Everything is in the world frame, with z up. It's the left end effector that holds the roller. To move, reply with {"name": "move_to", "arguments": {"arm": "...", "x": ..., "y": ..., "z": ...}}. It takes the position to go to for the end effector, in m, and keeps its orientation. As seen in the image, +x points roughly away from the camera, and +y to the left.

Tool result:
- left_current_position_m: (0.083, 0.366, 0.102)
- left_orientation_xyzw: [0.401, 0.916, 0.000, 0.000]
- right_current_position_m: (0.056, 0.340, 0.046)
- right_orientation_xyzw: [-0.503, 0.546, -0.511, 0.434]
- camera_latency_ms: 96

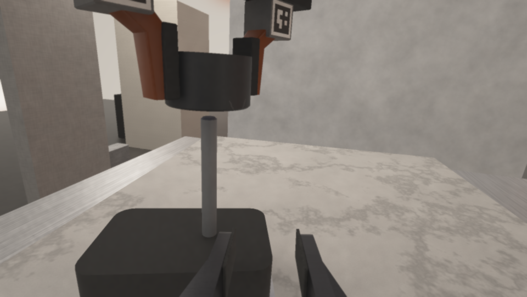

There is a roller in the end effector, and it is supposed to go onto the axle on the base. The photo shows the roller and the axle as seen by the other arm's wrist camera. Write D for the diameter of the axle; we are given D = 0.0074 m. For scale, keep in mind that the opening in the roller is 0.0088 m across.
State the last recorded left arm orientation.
[0.401, 0.916, 0.000, 0.000]

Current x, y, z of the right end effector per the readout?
(0.056, 0.340, 0.046)
